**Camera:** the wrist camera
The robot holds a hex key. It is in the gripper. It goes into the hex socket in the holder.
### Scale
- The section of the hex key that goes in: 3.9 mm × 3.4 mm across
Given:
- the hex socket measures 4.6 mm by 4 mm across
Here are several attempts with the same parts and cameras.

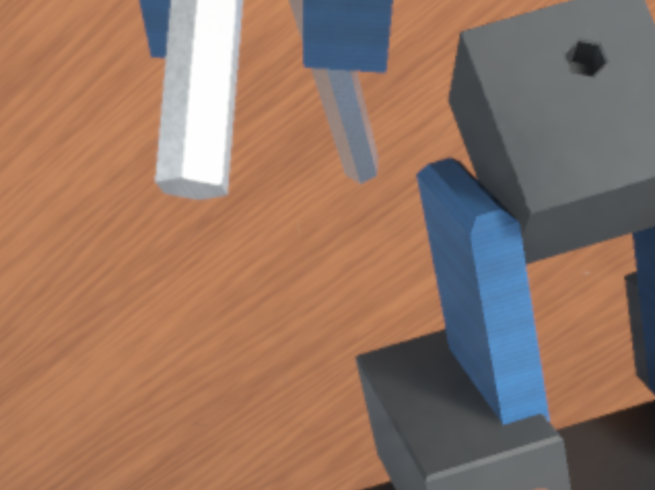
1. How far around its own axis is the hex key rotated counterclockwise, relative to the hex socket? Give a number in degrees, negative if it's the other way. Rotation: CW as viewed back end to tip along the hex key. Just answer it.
-22
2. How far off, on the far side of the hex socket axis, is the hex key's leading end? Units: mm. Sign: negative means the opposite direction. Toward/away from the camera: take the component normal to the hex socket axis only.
-20
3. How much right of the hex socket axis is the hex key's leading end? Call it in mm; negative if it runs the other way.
-21
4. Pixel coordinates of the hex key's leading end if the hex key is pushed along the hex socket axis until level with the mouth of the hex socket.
(361, 180)
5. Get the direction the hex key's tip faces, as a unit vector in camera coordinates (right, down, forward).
[0.13, 0.14, 0.98]

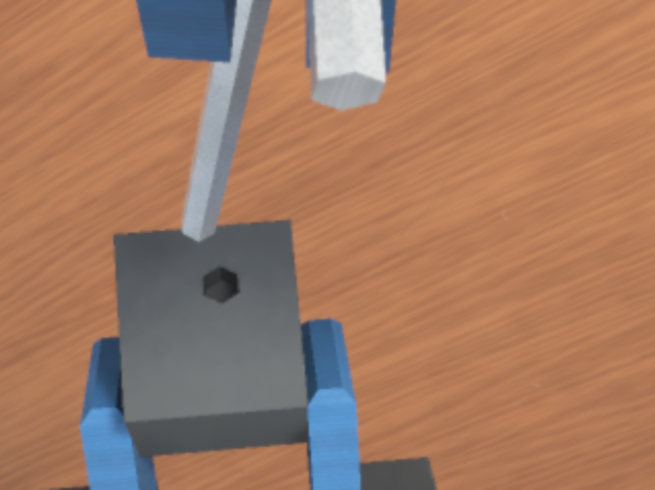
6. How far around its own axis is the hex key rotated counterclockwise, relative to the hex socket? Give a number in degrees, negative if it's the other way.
-2
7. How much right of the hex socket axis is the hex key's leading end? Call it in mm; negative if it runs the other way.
-1
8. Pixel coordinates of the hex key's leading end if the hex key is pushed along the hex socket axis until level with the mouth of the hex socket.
(209, 284)
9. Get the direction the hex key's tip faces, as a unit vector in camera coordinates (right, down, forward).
[-0.16, 0.27, 0.95]

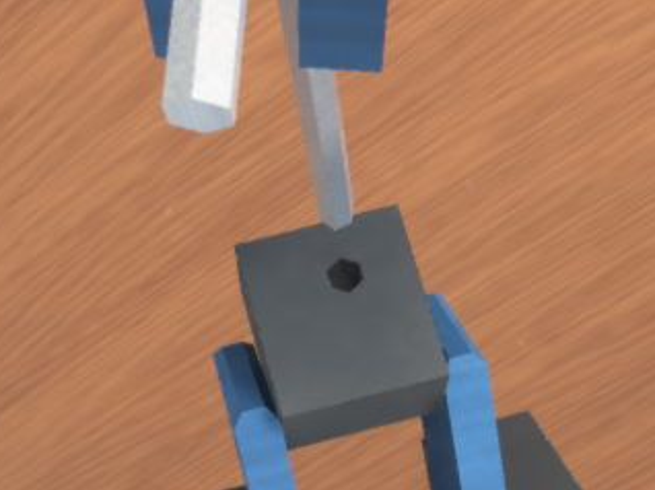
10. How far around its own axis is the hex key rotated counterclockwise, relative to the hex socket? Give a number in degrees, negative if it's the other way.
-20
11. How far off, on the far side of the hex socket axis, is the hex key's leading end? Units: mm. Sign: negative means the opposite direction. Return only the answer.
-3
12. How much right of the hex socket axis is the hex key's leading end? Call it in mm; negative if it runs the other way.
-1
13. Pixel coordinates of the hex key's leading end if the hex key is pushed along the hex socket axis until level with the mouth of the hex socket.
(334, 298)
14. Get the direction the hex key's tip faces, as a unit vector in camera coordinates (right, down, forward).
[0.09, 0.24, 0.97]

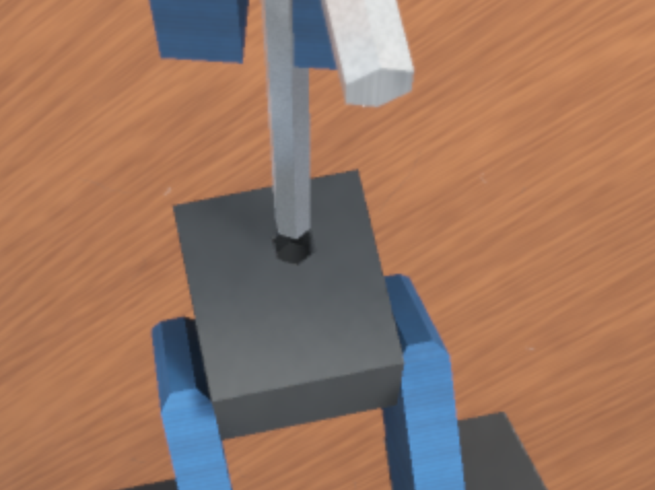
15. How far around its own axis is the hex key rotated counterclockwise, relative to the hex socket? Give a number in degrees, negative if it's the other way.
0
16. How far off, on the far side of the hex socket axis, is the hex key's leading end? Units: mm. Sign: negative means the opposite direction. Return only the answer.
0
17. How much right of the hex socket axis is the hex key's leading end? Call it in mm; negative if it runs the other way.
0
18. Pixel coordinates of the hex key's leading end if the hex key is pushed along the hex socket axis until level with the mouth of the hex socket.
(293, 243)
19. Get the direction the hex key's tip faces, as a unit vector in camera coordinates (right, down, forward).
[0.01, 0.26, 0.97]

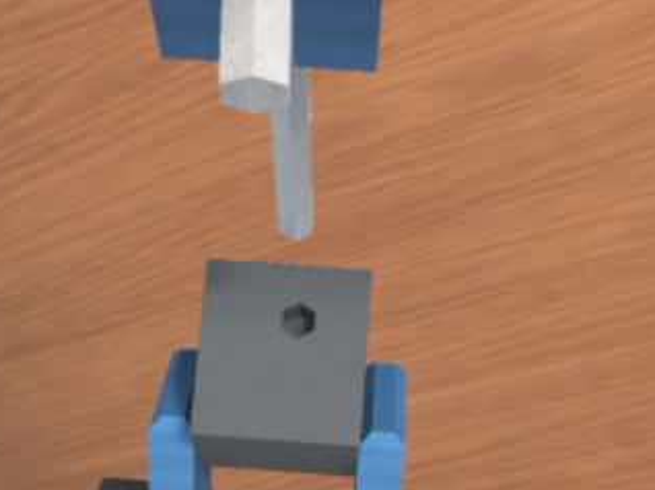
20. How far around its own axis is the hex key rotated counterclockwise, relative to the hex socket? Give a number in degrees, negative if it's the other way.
3
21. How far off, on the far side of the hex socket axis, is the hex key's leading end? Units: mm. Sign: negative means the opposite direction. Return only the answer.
0
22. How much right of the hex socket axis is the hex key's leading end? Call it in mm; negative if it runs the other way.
0
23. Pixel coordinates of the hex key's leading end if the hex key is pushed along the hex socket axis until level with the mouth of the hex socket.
(298, 321)
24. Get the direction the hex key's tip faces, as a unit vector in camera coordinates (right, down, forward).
[0.02, 0.26, 0.96]

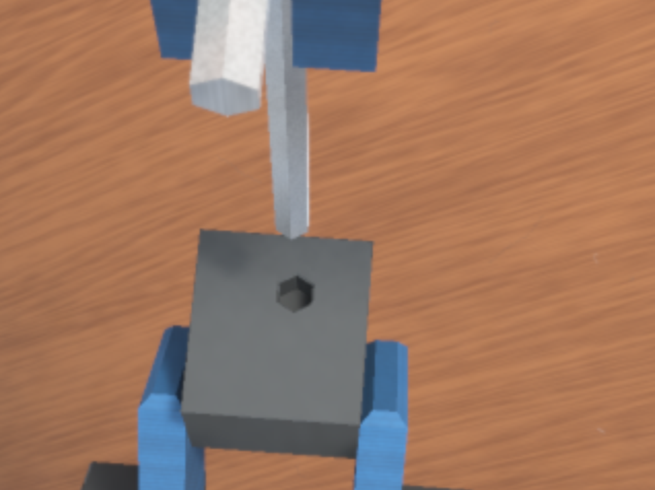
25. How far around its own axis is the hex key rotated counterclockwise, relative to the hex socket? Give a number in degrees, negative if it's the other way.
0
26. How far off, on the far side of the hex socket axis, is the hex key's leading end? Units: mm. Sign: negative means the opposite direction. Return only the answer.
0
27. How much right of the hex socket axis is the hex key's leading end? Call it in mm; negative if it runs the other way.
0
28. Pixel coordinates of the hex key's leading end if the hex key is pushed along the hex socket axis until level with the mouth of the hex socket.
(295, 292)
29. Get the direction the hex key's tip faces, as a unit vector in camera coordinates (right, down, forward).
[0.01, 0.26, 0.97]
